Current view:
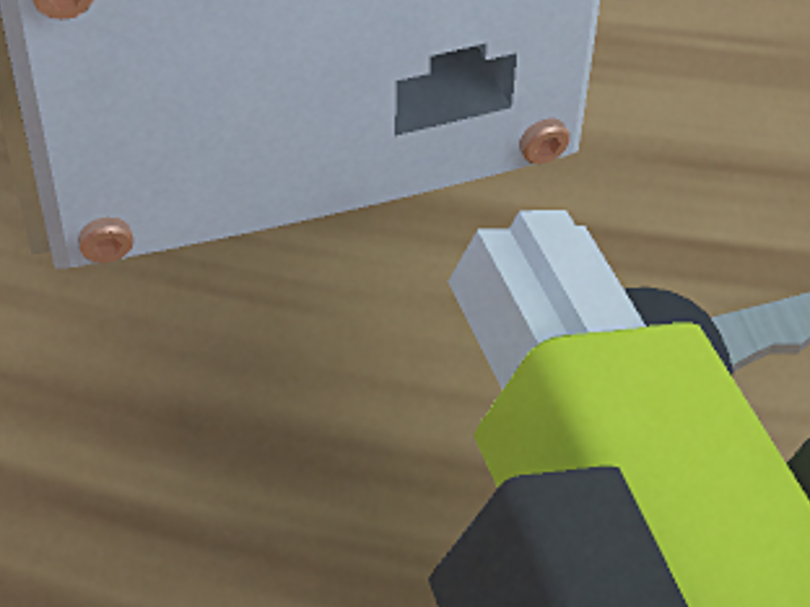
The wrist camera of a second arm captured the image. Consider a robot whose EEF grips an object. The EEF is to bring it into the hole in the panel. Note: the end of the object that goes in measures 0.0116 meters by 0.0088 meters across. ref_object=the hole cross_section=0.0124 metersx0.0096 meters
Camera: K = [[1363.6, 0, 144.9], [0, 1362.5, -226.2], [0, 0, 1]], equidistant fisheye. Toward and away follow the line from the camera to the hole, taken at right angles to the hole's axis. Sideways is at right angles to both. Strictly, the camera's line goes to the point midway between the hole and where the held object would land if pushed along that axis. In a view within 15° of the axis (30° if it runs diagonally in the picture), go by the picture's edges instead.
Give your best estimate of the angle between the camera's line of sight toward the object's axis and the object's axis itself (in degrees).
56 degrees
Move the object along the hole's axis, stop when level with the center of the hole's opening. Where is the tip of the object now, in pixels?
(448, 120)
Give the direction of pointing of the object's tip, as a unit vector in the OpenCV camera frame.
[-0.21, -0.47, 0.85]
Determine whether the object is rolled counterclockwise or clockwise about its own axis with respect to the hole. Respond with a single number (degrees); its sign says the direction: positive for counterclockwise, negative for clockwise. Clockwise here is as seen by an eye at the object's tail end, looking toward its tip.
-21
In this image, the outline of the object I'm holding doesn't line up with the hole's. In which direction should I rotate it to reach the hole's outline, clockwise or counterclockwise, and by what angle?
Counterclockwise, 21°.
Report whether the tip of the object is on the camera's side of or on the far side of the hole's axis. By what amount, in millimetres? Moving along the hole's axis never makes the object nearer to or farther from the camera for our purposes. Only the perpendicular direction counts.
far side, 2.9 mm
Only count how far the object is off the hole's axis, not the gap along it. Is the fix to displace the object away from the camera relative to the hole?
No
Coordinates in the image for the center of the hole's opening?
(455, 94)
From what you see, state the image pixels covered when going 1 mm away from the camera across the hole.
6.9
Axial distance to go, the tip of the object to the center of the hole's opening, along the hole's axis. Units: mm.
17.9 mm
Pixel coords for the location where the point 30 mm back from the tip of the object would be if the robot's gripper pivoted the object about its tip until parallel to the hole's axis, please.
(654, 525)
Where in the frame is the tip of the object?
(516, 251)
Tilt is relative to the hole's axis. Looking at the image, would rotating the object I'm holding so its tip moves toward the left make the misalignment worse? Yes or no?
Yes
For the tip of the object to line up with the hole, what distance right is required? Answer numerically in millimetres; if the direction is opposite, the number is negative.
1.8
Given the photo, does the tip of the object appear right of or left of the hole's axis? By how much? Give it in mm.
left, 1.8 mm
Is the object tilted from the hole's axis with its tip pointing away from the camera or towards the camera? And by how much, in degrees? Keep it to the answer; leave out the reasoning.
towards, 1 degree
